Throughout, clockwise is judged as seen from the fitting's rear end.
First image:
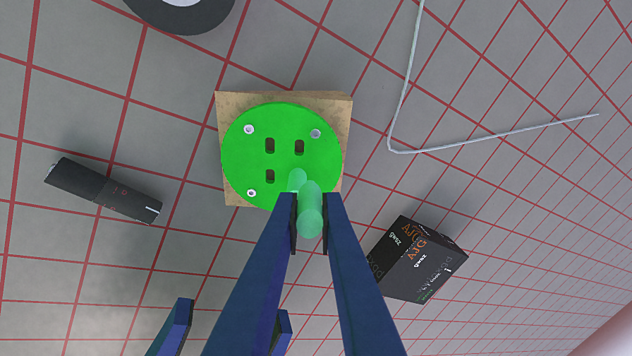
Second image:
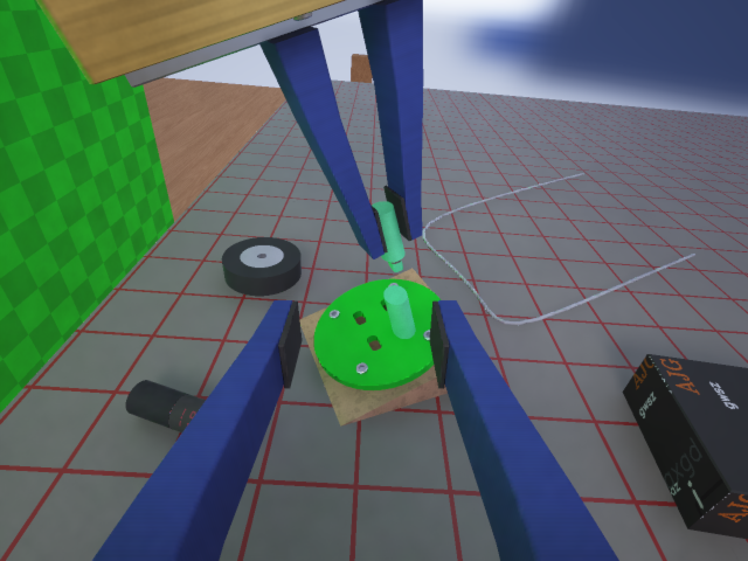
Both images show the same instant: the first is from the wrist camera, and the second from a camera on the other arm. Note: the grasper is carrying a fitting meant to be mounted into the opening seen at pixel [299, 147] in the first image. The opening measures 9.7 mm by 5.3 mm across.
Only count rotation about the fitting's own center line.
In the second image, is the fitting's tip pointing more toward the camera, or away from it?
away
